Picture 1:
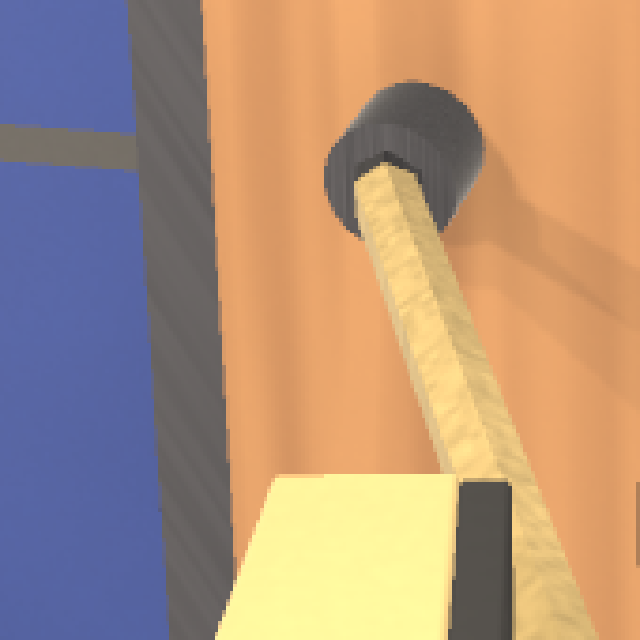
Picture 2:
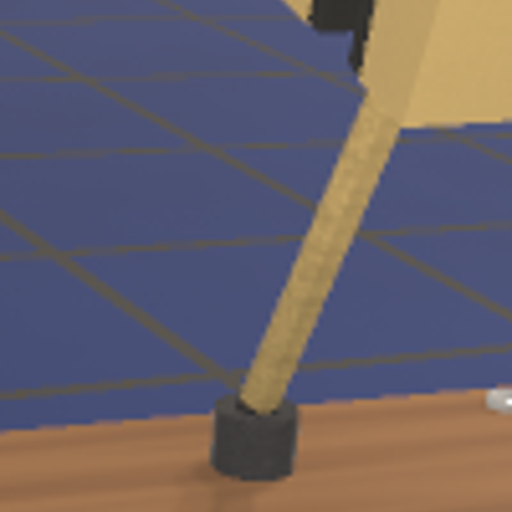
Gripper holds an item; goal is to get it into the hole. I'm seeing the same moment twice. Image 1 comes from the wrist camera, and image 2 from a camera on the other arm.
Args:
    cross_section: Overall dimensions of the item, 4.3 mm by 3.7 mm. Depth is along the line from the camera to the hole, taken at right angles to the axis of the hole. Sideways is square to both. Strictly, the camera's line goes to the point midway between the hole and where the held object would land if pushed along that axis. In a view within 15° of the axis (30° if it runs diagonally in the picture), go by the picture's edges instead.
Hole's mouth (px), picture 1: (389, 187)
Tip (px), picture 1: (384, 192)
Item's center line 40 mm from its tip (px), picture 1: (528, 585)
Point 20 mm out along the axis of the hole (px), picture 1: (271, 353)
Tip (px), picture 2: (259, 398)
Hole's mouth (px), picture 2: (257, 407)
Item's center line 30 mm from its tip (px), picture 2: (353, 179)
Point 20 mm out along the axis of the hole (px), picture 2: (276, 213)
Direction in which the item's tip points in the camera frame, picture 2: [-0.28, 0.65, 0.70]
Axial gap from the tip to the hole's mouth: 0.9 mm
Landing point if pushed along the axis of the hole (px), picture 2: (258, 407)
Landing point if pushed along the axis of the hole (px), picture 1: (389, 185)

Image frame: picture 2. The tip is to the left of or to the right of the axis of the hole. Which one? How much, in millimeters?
Right, 0.1 mm

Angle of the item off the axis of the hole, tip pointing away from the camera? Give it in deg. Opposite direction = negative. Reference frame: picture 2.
25.8

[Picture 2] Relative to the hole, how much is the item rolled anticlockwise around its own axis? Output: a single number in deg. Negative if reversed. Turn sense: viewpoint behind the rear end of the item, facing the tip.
-0.5

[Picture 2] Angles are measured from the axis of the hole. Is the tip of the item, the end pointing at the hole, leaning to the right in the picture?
No

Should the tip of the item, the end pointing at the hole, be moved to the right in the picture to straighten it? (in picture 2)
Yes
